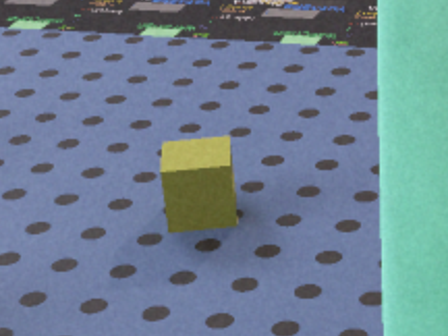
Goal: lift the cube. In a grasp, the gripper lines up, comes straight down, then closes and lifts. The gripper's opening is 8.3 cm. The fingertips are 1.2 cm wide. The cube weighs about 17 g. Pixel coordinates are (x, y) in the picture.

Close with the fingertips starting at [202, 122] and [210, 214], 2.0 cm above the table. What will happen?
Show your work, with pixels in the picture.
Way in: clear.
The fingers overlap it by 0.7 cm from their tips.
Width at the pads: 2.6 cm
Once gripped, the pads press on it head-on.
Weight: about 17 g
Center of mass: [199, 183], 0.4 cm horizontally from the middle of where it's gripped
The pads can hold that.
Answer: It's held firmly, and lifts cleanly.
